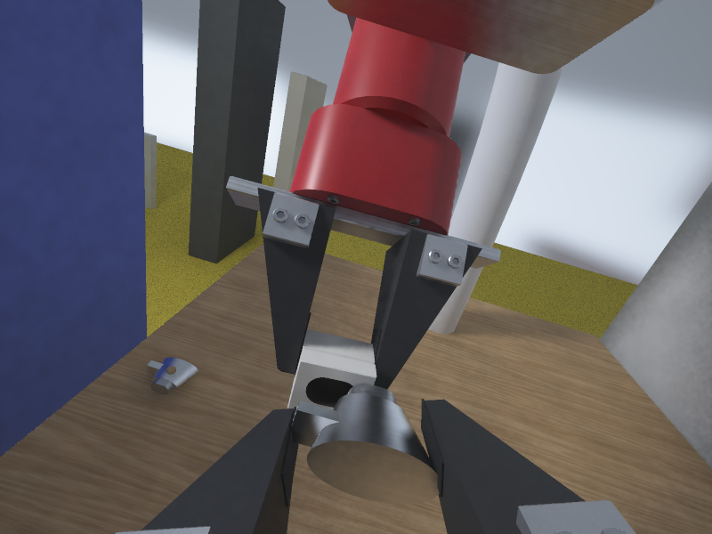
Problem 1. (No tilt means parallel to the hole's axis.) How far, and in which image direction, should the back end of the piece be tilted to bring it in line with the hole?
2° to the right
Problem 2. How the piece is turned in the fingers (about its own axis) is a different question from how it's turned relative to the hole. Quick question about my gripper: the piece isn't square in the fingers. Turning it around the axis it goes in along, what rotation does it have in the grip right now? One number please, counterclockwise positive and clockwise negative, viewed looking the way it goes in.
-21°
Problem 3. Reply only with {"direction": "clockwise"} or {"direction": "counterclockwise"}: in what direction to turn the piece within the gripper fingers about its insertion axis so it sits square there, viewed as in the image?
{"direction": "counterclockwise"}
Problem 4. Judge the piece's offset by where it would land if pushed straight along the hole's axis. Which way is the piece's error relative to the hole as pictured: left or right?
Right
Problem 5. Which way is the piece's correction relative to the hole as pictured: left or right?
Left
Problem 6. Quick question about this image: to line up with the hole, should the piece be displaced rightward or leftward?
It should be displaced leftward.
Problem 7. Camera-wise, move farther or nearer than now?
Nearer
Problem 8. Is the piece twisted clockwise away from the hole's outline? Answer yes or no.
Yes
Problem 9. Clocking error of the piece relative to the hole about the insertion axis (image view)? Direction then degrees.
CW 2 deg
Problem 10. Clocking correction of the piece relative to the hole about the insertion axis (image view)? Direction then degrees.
CCW 2 deg
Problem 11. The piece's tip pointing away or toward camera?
away
